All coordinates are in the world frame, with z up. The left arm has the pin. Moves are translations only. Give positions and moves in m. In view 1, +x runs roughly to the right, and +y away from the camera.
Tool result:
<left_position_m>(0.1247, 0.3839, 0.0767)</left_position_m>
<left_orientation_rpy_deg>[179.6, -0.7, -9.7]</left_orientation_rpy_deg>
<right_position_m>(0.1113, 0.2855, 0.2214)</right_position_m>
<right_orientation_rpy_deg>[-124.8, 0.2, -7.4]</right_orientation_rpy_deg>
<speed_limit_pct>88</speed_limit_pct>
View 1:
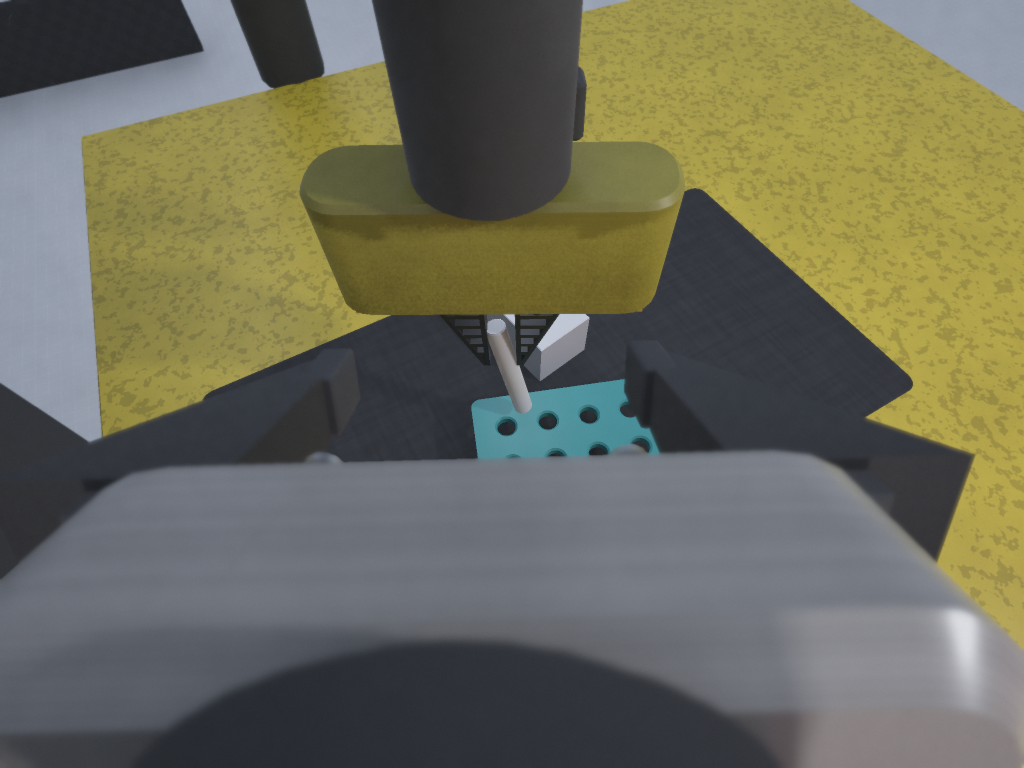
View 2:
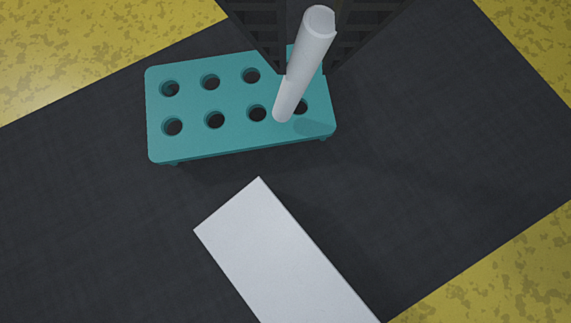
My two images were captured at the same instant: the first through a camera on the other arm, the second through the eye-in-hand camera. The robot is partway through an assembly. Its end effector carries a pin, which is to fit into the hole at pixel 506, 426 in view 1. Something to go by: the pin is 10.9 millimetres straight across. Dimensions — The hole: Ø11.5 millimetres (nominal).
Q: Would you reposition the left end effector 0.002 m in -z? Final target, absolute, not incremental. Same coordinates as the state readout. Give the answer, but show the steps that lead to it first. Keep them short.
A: Now at (0.1247, 0.3839, 0.0767)
Move by (0.0000, 0.0000, -0.0020)
x: 0.1247 + 0.0000 = 0.1247
y: 0.3839 + 0.0000 = 0.3839
z: 0.0767 - 0.0020 = 0.0747
Answer: (0.1247, 0.3839, 0.0747)
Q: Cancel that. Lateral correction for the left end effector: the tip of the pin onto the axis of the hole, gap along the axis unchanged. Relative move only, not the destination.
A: (-0.0116, -0.0073, 0.0000)
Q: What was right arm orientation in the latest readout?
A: [-124.8, 0.2, -7.4]
